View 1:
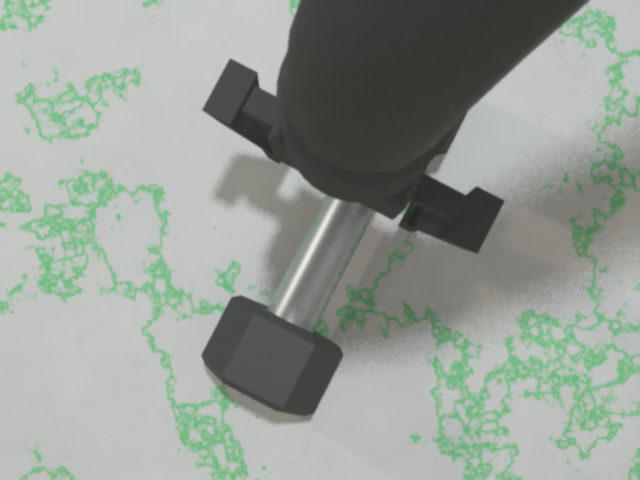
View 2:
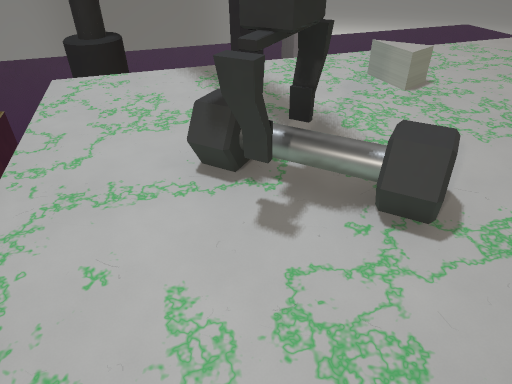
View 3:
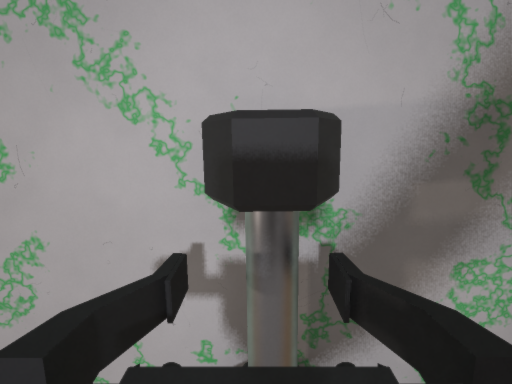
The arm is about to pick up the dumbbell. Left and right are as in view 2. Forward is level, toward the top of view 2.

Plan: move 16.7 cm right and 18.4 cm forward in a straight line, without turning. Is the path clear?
No
